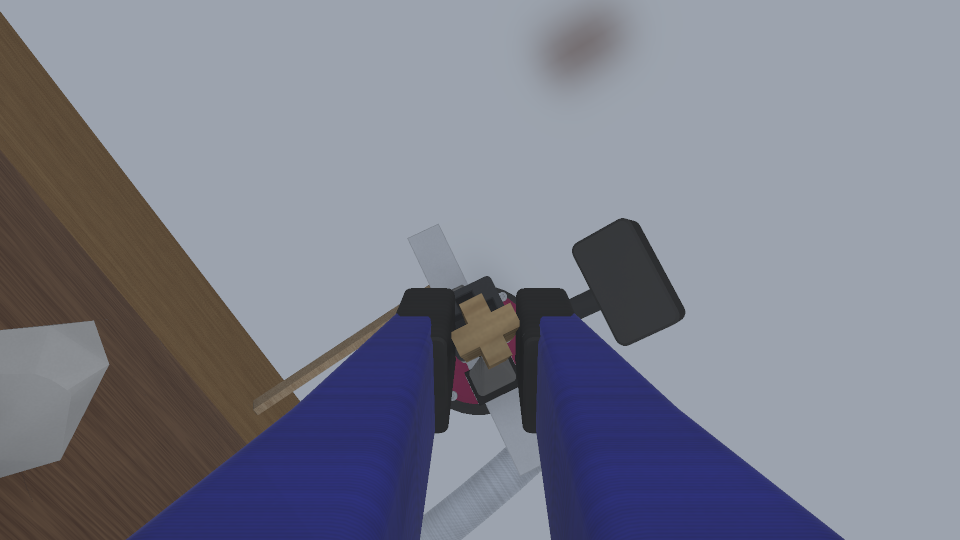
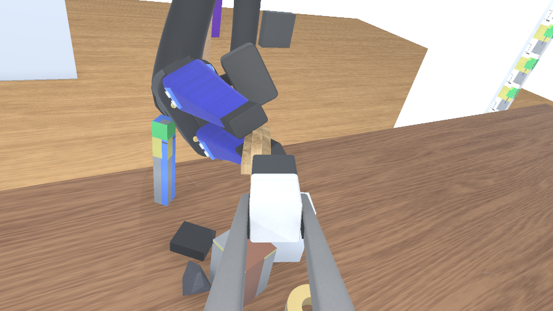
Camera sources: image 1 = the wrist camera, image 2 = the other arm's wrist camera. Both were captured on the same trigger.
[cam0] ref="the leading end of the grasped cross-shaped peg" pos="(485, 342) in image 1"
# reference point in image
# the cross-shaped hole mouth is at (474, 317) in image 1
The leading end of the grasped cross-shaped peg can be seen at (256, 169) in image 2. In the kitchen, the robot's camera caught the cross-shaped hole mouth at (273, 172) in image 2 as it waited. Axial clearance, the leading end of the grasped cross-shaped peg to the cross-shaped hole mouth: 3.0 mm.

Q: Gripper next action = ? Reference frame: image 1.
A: Shift the grasped cross-shaped peg 3.2 mm left and 7.2 mm toward the top of the picture. Then slide it straight in.

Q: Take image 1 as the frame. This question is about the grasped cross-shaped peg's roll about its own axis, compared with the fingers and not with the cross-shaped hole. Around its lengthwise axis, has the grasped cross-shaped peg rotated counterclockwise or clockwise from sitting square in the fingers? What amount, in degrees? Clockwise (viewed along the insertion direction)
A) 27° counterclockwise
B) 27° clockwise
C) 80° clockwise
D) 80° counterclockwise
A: A
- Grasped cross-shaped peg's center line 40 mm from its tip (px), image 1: (485, 330)
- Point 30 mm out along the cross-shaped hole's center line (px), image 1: (471, 304)
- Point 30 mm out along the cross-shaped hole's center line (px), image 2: (272, 143)
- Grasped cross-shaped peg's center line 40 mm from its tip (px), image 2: (258, 133)
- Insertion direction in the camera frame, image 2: [0.03, 0.48, -0.88]
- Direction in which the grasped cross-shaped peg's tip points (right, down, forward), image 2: [0.03, 0.48, -0.88]
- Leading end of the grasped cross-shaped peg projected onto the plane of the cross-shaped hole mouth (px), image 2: (255, 173)
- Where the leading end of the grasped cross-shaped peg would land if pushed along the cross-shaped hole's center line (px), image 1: (485, 343)
